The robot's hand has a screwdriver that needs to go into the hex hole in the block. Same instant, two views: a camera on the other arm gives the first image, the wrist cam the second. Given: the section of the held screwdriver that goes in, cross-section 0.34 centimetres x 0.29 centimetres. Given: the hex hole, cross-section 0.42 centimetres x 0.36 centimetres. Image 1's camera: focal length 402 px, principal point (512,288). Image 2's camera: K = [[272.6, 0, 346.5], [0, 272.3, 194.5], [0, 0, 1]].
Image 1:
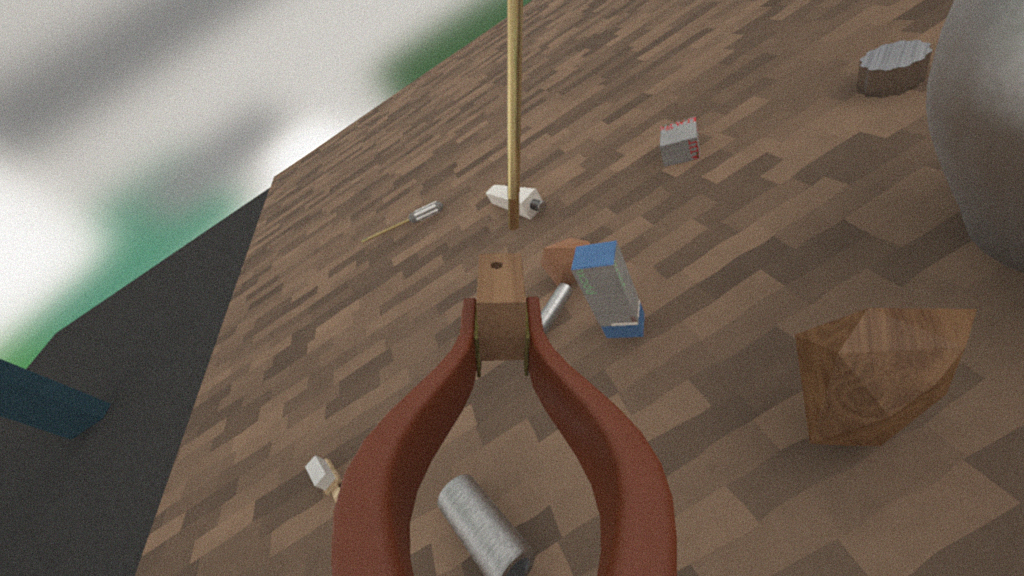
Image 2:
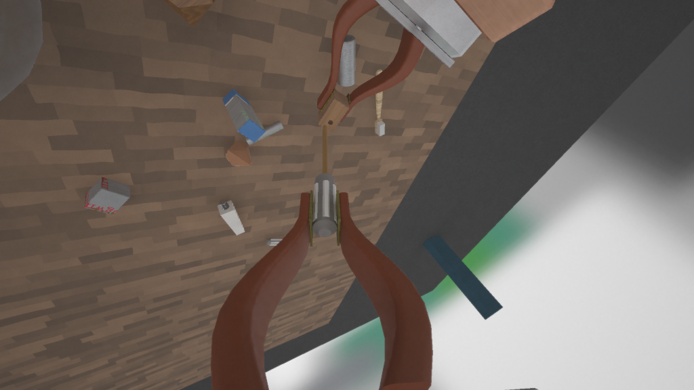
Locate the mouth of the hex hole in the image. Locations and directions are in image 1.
(496,264)
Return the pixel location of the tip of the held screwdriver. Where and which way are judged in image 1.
(513,228)
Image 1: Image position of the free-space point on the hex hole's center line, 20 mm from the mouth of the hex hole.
(495,206)
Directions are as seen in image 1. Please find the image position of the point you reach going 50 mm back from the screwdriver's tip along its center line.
(515,28)
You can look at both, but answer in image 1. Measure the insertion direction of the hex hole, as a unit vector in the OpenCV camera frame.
[0.00, 0.79, 0.62]
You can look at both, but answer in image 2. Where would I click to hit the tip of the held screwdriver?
(324,126)
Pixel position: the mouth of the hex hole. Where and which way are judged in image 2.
(330,122)
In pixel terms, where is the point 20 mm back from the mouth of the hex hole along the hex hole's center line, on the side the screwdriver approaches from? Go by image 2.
(331,133)
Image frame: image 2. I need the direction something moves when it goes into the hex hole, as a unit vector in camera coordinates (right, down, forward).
[-0.07, -0.63, 0.77]
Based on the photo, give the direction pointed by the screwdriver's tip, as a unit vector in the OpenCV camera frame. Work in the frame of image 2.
[-0.06, -0.63, 0.77]
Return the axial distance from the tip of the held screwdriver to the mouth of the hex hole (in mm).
12.7 mm
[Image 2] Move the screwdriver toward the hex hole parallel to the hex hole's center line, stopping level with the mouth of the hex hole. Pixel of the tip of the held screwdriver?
(324,119)
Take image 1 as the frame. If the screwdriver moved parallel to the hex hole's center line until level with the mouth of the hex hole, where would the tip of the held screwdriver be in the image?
(513,263)
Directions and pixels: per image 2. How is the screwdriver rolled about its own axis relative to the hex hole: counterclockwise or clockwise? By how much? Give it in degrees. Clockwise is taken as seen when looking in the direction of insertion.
Hard to tell from this view: probably between 6.0° counterclockwise and 37.0° counterclockwise. I'd look again from closer, or from another side.
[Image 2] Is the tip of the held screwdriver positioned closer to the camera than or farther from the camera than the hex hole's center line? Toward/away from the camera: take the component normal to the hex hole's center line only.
closer
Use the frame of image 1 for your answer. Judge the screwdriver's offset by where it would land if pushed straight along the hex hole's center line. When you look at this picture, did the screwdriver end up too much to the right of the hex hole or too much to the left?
right
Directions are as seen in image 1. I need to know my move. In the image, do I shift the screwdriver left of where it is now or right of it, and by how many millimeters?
Left of it, 5.2 mm
